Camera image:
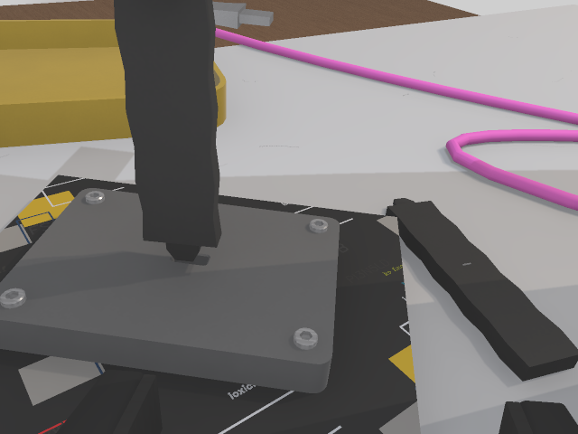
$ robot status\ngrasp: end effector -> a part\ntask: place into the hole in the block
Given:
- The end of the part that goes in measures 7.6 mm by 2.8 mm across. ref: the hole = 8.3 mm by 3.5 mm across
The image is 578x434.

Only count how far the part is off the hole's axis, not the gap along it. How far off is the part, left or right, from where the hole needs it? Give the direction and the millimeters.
1.3 mm left
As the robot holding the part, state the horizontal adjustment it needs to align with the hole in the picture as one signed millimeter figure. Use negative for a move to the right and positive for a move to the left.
-1.3 mm
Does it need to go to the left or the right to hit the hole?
right
